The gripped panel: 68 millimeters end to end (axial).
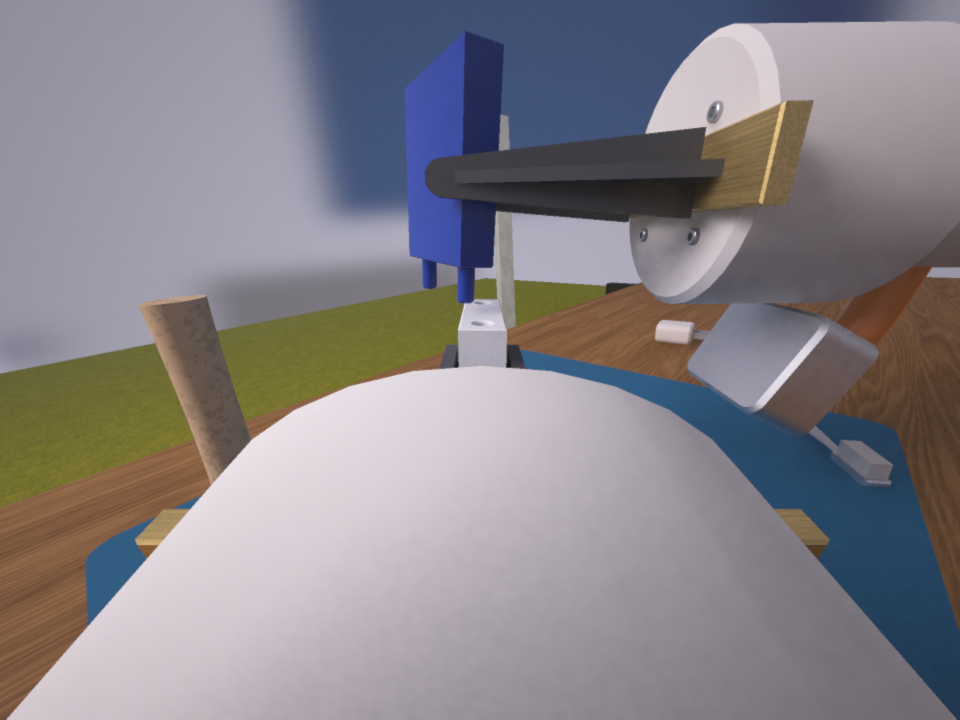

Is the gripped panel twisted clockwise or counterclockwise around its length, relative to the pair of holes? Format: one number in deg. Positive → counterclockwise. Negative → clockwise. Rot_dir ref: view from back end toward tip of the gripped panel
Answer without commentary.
30
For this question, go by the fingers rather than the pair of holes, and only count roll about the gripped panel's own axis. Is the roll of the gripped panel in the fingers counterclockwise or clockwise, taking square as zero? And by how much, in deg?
30 degrees counterclockwise
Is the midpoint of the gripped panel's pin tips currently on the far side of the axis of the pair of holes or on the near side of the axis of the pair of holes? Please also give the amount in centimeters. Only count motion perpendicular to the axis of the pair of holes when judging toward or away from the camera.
1.43 cm to the far side
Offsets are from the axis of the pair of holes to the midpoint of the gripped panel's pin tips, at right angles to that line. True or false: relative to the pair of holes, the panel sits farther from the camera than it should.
True
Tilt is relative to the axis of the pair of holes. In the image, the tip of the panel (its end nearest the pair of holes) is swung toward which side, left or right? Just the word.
left
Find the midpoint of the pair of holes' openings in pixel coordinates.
[482, 311]
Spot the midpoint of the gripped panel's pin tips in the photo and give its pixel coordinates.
[445, 294]
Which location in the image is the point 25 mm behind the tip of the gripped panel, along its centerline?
[446, 221]
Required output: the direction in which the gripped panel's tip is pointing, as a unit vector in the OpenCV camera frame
[-0.04, 0.94, 0.33]
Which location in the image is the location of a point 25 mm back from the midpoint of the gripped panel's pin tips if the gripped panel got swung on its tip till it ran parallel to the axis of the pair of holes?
[443, 221]
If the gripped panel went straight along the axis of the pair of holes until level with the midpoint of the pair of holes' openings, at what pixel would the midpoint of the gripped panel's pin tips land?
[446, 303]
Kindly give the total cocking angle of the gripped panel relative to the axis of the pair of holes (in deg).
2
